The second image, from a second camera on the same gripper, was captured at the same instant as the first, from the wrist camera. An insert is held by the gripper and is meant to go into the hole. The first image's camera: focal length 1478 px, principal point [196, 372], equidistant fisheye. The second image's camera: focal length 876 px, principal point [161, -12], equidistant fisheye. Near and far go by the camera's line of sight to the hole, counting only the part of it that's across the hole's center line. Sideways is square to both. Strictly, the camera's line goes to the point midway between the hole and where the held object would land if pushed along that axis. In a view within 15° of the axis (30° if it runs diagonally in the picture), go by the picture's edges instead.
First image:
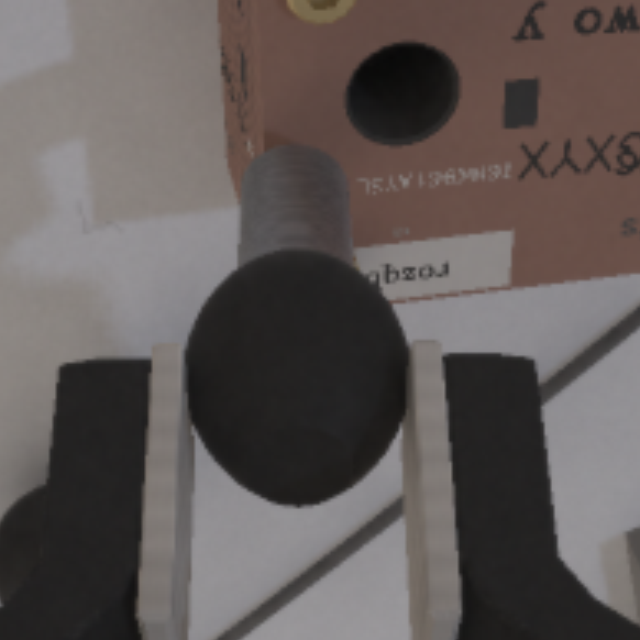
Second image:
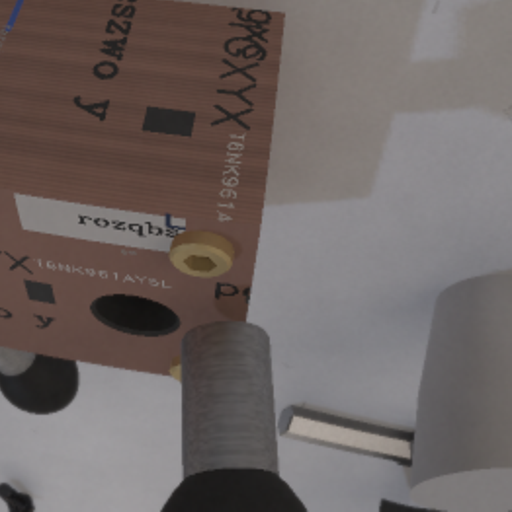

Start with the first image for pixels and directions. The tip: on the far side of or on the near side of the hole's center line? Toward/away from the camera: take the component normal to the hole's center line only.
Far side

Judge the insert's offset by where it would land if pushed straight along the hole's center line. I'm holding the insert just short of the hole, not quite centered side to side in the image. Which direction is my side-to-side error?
Leftward.

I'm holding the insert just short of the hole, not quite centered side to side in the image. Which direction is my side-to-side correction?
Rightward.

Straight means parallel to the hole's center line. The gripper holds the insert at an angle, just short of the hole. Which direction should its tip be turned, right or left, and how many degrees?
Left, 9 degrees

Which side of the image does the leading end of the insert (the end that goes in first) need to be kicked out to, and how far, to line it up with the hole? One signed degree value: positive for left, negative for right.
9°

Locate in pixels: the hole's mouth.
[403, 94]

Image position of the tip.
[294, 187]

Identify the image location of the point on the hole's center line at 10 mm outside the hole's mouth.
[431, 150]

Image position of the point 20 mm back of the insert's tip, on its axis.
[296, 324]

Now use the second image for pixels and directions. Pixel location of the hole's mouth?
[135, 316]

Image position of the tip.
[225, 338]

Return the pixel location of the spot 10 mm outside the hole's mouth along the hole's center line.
[118, 391]

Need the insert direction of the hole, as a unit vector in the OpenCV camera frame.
[0.17, -0.66, 0.73]

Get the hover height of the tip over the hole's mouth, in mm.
4.1

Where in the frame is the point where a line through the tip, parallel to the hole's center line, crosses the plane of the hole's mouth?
[230, 306]

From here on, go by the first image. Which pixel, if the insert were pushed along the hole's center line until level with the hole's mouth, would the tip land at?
[286, 164]

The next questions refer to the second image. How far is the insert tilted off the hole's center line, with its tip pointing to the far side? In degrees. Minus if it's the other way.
1

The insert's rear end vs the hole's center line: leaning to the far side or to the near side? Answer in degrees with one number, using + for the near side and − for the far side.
1
